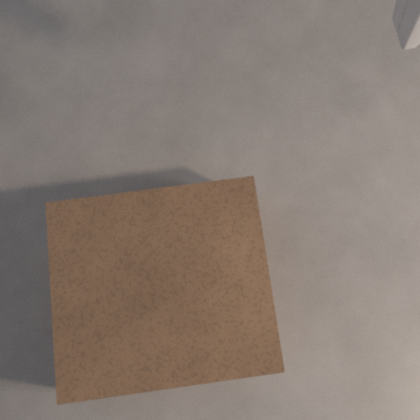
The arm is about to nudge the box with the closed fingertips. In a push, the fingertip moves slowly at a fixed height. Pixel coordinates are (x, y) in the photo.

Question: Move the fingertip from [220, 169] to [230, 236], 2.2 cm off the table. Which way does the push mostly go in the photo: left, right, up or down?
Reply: down

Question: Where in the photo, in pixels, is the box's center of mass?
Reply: [166, 288]

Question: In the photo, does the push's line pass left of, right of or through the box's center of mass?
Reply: Right of it

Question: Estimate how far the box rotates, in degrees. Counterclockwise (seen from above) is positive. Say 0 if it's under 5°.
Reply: -17
